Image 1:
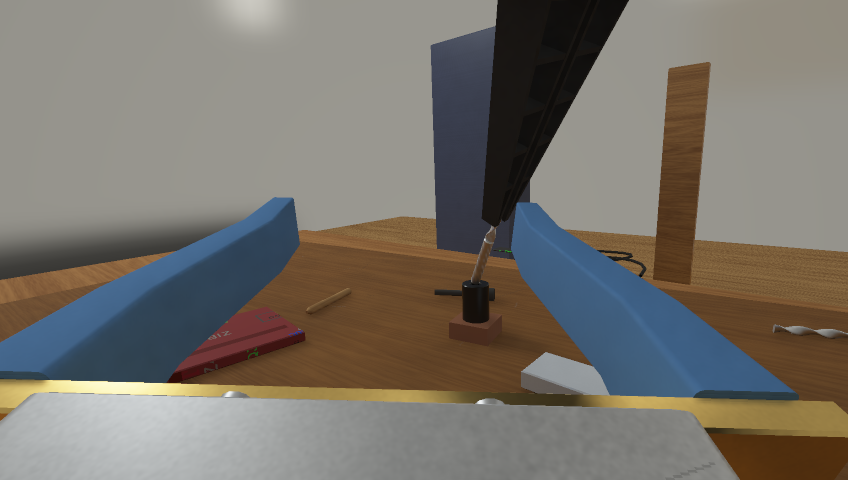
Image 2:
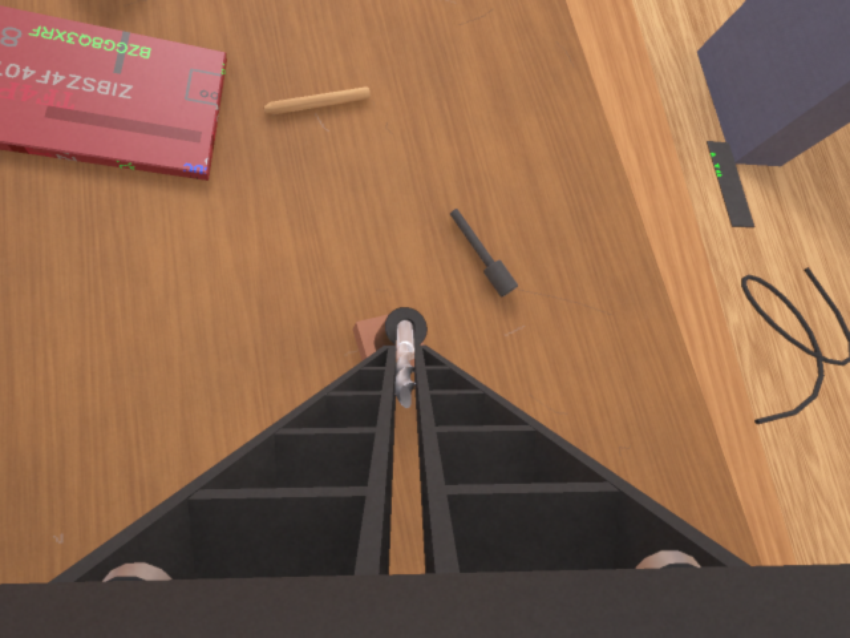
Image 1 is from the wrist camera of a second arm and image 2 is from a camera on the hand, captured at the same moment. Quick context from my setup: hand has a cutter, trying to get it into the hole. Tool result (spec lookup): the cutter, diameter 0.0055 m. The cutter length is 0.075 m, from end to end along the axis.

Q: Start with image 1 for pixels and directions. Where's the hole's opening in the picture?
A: (475, 283)
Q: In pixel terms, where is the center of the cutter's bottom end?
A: (475, 281)
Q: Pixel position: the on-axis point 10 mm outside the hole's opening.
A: (475, 267)
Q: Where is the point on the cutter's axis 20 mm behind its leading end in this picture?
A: (483, 257)
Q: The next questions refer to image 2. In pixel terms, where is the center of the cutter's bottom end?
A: (405, 327)
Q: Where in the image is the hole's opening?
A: (406, 327)
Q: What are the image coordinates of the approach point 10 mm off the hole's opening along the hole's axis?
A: (413, 319)
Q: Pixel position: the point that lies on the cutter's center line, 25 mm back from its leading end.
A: (405, 343)
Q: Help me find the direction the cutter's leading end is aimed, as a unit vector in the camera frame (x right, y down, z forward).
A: [-0.03, -0.21, 0.98]
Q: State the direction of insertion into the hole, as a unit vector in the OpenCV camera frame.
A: [-0.27, 0.29, 0.92]
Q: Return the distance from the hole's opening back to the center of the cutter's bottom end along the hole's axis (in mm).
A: 1.3
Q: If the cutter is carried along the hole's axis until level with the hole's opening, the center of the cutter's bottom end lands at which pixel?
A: (404, 328)
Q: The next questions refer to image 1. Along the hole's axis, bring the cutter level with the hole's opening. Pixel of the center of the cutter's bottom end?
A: (475, 283)
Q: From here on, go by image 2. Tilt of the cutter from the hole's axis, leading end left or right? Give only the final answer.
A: Right
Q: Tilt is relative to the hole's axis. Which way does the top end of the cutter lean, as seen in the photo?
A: Left
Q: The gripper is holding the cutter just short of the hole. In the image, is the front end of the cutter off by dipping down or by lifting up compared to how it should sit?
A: up
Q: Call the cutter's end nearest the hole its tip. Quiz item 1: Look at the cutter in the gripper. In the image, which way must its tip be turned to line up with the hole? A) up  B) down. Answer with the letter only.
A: B
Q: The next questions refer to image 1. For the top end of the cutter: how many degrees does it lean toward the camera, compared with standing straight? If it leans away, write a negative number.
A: +29°
